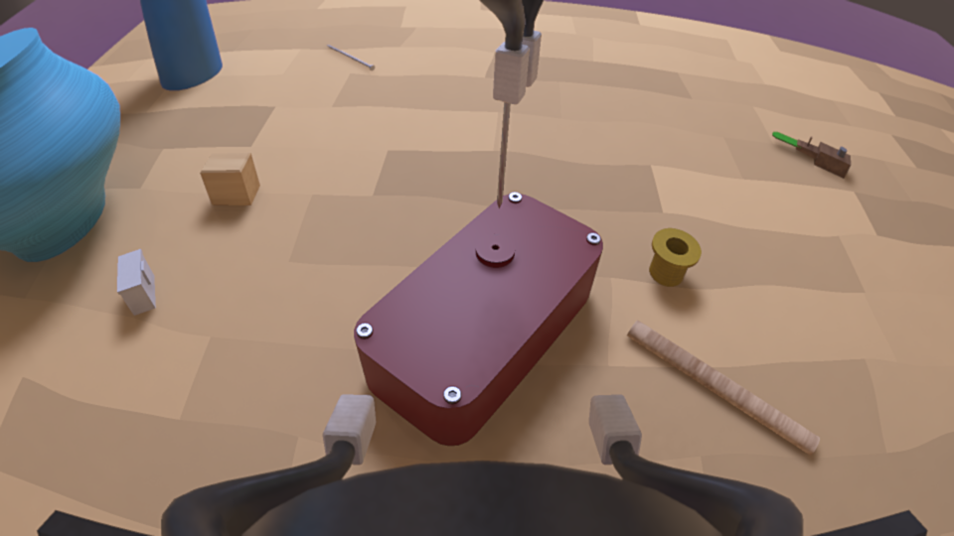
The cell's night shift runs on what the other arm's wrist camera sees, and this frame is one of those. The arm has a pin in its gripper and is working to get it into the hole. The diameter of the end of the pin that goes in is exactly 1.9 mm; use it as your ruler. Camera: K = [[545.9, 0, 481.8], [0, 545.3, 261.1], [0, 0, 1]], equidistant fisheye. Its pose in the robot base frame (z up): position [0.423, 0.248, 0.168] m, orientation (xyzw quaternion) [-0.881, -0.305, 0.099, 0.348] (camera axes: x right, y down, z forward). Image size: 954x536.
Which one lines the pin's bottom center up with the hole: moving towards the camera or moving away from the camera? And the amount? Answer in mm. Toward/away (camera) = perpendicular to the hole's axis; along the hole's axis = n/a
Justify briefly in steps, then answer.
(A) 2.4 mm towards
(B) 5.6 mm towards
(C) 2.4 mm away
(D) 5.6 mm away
Bottom at (499, 208), hole at (495, 247)
Gap along the axis ≈ 20.3 mm
Pushed straight in, it lands at (495, 252)
Its miss has a component of 4.9 px towards the camera
Scale that way ≈ 2.07 px/mm
Offset = 4.9 / 2.07 = 2.4 mm
Answer: C

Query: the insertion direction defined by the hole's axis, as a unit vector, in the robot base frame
[0.00, 0.00, -1.00]

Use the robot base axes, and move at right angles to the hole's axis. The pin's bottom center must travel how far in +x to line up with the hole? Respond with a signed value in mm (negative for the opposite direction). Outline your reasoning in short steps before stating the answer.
Move right ≈ -0.2 mm, along [0.84, 0.55, 0.00]
Move away from the camera ≈ 2.4 mm, along [-0.55, 0.84, 0.00]
x: -0.2 × 0.84 + 2.4 × -0.55 = -1.5 mm
Answer: -1.5

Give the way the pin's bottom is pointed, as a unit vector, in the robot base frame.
[0.00, 0.00, -1.00]

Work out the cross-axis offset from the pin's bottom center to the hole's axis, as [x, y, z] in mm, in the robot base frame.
[-1.4, 1.9, 0.0]

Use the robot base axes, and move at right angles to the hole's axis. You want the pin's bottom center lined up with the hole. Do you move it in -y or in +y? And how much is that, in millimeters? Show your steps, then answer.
Move right ≈ -0.2 mm, along [0.84, 0.55, 0.00]
Move away from the camera ≈ 2.4 mm, along [-0.55, 0.84, 0.00]
y: -0.2 × 0.55 + 2.4 × 0.84 = 1.9 mm
Answer: +y, 1.9 mm

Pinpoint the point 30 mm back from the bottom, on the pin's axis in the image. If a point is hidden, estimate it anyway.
(505, 130)

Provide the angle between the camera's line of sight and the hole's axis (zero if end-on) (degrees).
44°

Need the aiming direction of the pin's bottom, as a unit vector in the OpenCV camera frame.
[-0.04, 0.67, 0.74]

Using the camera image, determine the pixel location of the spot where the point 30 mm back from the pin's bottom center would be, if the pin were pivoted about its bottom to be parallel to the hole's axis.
(505, 130)
